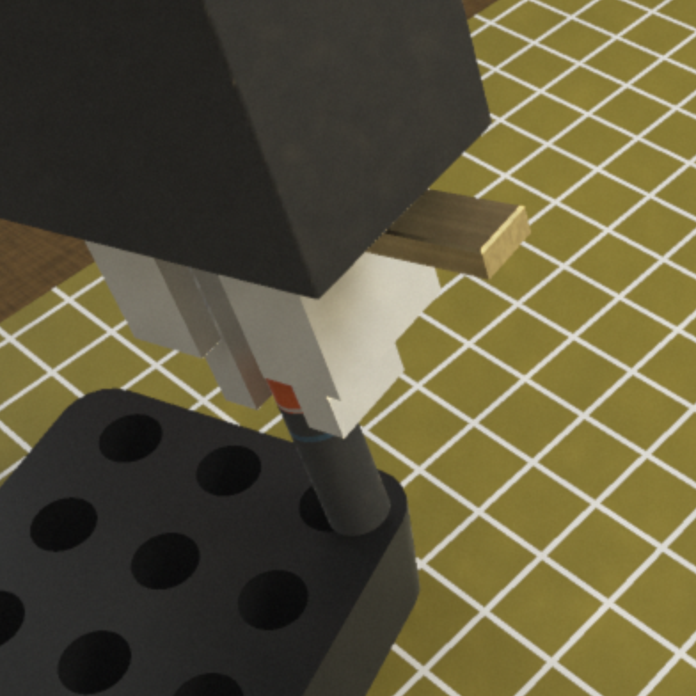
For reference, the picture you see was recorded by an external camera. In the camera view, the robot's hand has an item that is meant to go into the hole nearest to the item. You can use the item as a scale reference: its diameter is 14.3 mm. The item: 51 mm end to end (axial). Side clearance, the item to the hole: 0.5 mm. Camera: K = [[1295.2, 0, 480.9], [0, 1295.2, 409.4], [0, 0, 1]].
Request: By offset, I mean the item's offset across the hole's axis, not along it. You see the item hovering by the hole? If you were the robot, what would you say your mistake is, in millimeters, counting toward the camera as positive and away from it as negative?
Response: +5.2 mm
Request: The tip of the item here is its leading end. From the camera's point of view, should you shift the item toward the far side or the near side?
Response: The far side
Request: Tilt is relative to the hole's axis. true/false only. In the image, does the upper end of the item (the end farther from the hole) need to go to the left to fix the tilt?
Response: false
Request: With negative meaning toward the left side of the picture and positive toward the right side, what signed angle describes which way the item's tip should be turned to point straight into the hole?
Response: -8°
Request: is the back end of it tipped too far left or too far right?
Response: left
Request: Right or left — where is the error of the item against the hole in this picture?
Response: Right
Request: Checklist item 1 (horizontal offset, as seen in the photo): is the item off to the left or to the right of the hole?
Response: Right
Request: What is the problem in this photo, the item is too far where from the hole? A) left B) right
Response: B
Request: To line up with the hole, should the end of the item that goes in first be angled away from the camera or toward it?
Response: away
